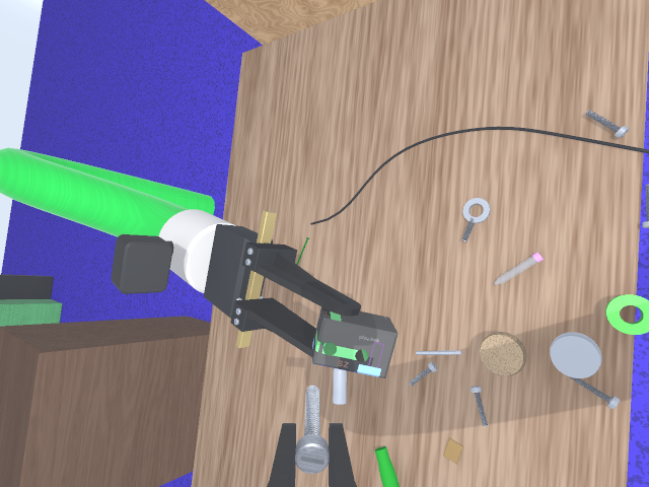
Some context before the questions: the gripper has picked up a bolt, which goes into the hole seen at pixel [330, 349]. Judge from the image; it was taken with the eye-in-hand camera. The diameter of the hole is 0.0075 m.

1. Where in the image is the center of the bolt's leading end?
(312, 390)
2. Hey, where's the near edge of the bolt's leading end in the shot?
(312, 384)
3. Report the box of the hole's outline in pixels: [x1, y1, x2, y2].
[323, 342, 336, 355]
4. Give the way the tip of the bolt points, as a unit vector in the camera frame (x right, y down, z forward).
[-0.01, -0.17, 0.99]
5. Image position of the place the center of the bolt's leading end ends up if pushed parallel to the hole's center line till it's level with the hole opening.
(313, 348)
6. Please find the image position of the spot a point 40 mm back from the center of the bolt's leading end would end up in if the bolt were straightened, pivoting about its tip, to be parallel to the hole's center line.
(312, 458)
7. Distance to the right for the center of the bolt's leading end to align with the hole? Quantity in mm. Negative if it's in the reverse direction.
+9.3
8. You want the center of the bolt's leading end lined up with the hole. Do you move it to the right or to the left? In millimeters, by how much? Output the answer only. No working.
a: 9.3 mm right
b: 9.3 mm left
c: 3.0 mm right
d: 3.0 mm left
a
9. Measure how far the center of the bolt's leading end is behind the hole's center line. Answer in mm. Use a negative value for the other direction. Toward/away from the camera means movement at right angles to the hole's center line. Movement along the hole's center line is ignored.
-0.8
